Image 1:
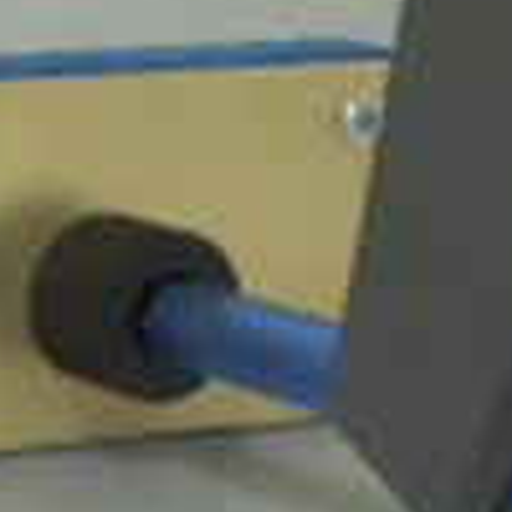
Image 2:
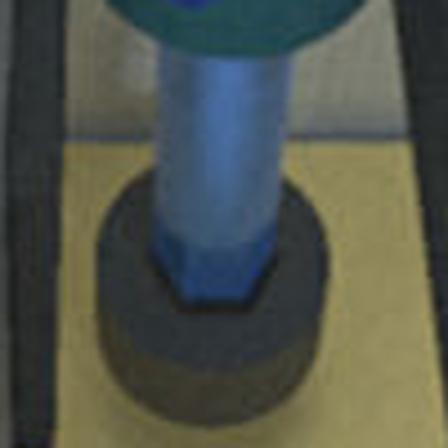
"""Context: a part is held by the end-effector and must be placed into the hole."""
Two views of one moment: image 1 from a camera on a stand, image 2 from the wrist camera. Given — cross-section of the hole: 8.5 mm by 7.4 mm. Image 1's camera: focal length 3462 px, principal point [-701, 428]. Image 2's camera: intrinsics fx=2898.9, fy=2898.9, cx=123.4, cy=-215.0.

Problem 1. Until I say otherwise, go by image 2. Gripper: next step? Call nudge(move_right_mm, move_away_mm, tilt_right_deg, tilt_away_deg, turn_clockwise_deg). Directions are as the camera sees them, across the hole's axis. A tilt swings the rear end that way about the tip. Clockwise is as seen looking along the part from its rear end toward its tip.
nudge(0.0, 0.0, 0, 0, 0)
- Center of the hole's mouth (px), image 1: [168, 317]
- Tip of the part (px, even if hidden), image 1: [175, 320]
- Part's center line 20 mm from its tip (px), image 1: [314, 363]
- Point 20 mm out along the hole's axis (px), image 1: [306, 361]
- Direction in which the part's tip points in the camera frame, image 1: [-0.38, -0.22, 0.90]
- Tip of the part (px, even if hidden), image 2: [213, 252]
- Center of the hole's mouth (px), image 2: [212, 259]
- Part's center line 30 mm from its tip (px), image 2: [226, 49]
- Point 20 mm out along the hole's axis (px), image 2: [220, 130]
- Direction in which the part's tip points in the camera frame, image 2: [0.00, 0.54, 0.84]
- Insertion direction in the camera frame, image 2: [0.00, 0.54, 0.84]
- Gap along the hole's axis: 1.1 mm
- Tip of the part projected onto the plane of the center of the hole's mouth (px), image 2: [212, 258]
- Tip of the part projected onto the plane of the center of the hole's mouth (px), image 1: [168, 317]
